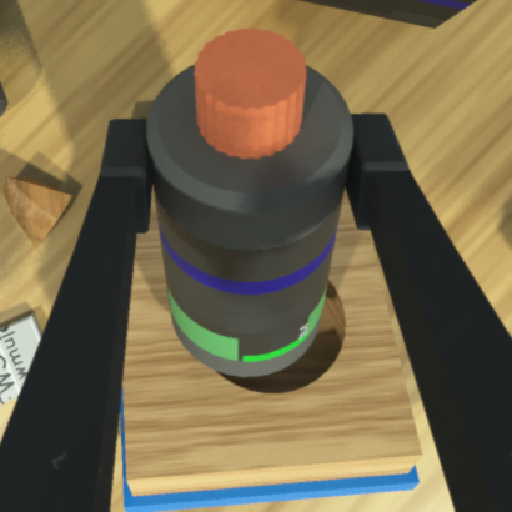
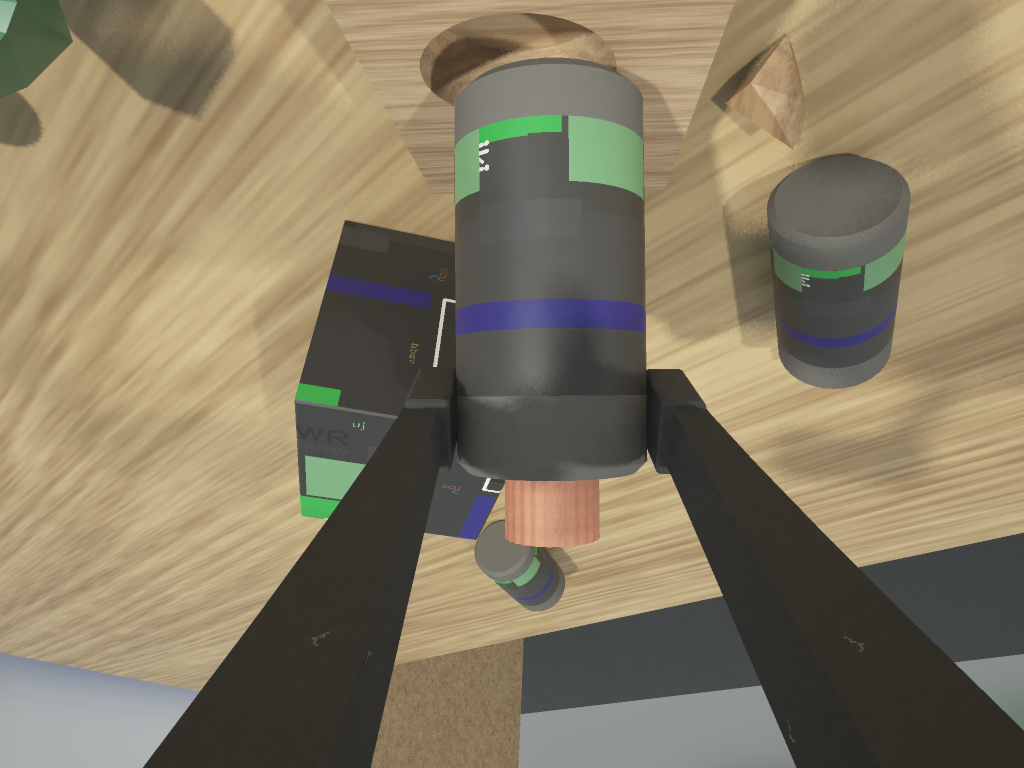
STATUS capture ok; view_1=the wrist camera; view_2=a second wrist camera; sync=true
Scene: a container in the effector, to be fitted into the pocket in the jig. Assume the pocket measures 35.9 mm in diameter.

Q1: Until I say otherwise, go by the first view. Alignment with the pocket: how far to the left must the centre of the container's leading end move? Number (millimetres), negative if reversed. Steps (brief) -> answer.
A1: Leading end at (244, 309), pocket at (268, 317)
Gap along the axis ≈ 4.6 mm
Pushed straight in, it lands at (244, 316)
Its miss has a component of 23.7 px to the left
Scale that way ≈ 4.3 px/mm
Offset = 23.7 / 4.3 = 5.5 mm
Answer: -5.5
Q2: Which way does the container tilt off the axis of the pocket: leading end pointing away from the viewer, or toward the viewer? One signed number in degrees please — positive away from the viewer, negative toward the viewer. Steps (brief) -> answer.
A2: If it were straight, the container would be seen about 23° from end-on
It's seen about 27° from end-on
Its back end leans 27 - 23 = 4° away from the viewer, so its leading end points toward the viewer
Answer: -4
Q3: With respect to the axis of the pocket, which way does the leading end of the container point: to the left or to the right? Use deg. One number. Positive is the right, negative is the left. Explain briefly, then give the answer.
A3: Leading end at (244, 309)
50 mm back along its center line: (247, 182)
If it were straight, that would be at (253, 197)
The difference has a component of 7.2 px to the left
At about 5.56 px/mm, that's 7.2 / 5.56 = 1.3 mm
Its back end leans asin(1.3 / 50) = 1° that way, so its leading end points to the right
Answer: 1
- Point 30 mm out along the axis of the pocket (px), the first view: (275, 259)
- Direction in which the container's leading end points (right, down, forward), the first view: [0.07, 0.62, 0.78]
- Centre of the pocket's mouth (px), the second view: (517, 73)
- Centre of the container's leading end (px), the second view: (547, 98)
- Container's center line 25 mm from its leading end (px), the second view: (549, 233)
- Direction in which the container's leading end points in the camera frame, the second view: [-0.01, -1.00, 0.02]
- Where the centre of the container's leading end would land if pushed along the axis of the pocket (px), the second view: (548, 74)
